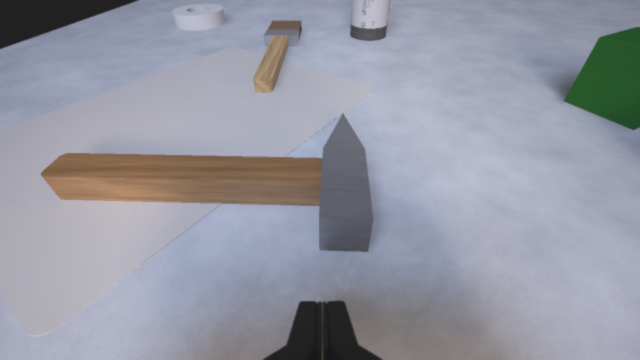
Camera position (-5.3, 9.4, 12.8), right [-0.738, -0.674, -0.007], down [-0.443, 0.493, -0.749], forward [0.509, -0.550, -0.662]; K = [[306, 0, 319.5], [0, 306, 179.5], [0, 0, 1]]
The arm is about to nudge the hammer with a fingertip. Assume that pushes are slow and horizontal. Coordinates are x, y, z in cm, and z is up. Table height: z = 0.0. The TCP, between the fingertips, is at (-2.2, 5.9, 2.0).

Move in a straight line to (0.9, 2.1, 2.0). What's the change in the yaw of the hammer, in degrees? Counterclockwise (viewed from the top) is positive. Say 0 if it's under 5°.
0
